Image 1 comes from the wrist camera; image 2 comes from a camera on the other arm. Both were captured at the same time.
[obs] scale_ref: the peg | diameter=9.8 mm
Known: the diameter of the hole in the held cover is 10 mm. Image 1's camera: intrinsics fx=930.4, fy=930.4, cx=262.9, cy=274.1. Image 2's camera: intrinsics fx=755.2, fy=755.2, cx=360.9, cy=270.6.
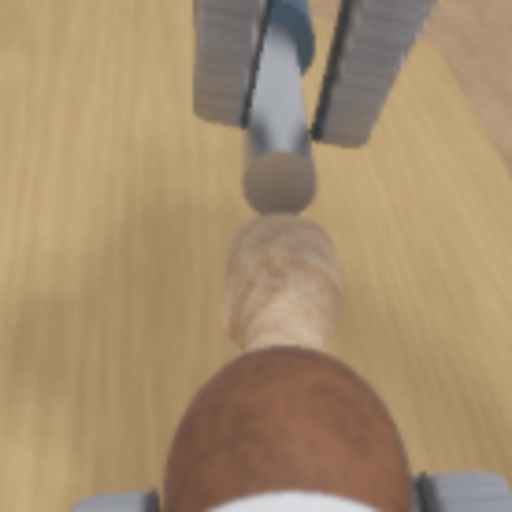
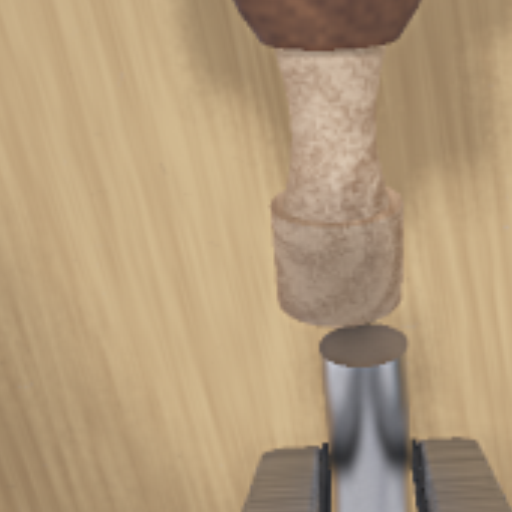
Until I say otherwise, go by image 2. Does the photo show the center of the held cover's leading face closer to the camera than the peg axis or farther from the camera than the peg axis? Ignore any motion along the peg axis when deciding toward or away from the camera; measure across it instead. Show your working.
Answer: Image 2: leading end at [340, 297], peg at [363, 344]
Image 1: leading end at [280, 262], peg at [280, 185]
Let g be the gap along the axis, d the offset away from image 2's camera, and s the offset to the right in image 2
s ≈ -2.3 mm
In image 2 it looks 5.9 mm out along the axis: 0.87 g + 0.49 d + 0.01 s = 5.9
In image 1 it looks 10.3 mm out along the axis: 0.45 g + 0.86 d - 0.24 s = 10.3
Solving: g = 0.6 mm, d = 11.0 mm
Answer: farther
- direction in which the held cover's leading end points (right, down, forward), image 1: [0.00, -0.49, 0.87]
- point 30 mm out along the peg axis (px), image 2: [346, 62]
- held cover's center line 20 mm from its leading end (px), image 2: [334, 137]
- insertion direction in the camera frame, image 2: [0.05, 0.91, 0.40]
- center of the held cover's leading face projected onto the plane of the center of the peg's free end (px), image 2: [340, 301]
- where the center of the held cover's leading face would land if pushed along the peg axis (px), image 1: [280, 260]
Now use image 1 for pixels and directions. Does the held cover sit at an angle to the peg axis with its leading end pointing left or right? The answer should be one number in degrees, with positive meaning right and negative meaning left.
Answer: 1
